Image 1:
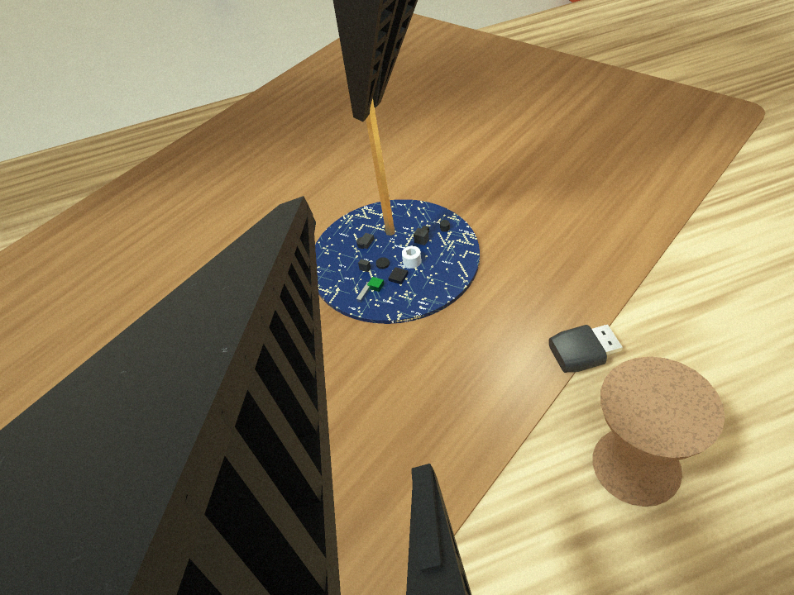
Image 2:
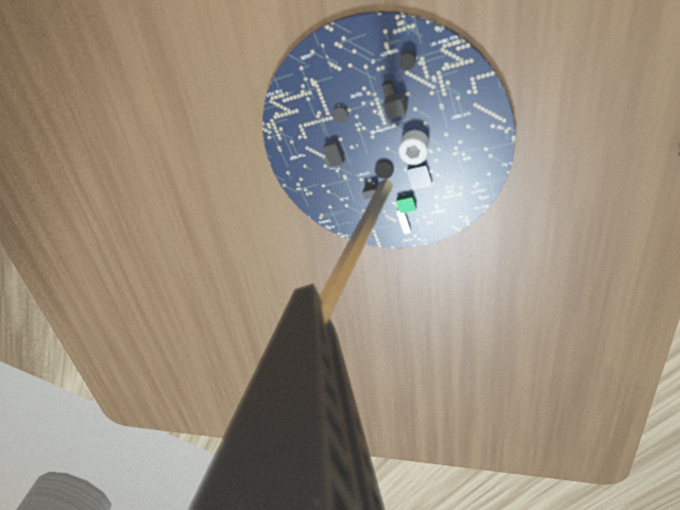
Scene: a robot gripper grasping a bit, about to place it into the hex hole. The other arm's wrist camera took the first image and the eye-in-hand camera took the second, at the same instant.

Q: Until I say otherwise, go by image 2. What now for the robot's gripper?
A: Swing the bit's rear end 5° right, pivoting on its tip. Move the bit 5.8 mm right and 7.3 mm to the near side. Then guide it straight in.

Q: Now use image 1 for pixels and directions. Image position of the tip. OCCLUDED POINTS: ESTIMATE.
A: (390,233)

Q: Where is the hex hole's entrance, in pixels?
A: (411,252)

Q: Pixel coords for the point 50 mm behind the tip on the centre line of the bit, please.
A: (375,146)

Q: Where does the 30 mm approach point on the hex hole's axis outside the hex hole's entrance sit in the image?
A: (405,208)

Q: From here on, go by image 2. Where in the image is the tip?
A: (386,185)

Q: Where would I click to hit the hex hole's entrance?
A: (412,152)

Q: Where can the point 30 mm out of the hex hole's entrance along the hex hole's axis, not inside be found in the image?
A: (401,197)

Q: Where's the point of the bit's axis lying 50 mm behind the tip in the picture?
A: (343,270)

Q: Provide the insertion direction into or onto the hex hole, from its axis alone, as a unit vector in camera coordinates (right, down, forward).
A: [0.22, -0.60, 0.77]

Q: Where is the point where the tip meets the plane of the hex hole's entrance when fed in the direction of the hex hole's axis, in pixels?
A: (392,165)

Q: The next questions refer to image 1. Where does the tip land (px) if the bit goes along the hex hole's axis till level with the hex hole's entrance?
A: (393,252)

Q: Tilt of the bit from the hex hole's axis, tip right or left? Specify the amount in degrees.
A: Right, 1°
